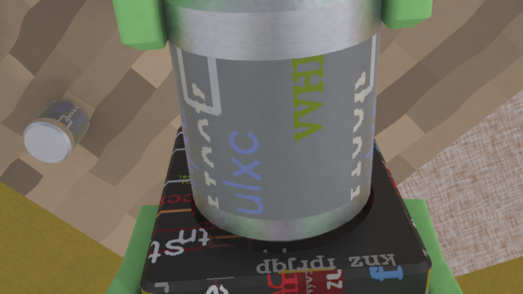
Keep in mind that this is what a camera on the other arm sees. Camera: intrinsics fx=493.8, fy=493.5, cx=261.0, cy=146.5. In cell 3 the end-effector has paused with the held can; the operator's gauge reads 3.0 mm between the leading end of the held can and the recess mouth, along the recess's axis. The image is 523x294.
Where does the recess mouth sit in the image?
(281, 190)
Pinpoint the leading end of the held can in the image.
(281, 189)
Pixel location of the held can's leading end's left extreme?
(204, 193)
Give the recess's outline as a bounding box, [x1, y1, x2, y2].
[190, 144, 373, 252]
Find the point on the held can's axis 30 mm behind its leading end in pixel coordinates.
(274, 47)
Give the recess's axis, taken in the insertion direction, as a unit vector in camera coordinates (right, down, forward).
[0.07, 0.86, 0.50]
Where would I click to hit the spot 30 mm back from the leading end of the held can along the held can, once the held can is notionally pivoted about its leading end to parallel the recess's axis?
(272, 47)
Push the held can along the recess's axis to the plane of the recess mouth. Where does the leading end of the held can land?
(281, 202)
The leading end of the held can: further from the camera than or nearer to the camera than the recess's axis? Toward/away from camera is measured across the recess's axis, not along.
Nearer
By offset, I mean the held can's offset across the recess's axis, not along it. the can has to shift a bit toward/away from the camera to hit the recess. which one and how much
away, 4.3 mm
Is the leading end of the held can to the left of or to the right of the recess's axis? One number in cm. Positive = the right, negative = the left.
0.00
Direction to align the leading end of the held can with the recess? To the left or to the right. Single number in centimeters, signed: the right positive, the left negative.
0.00
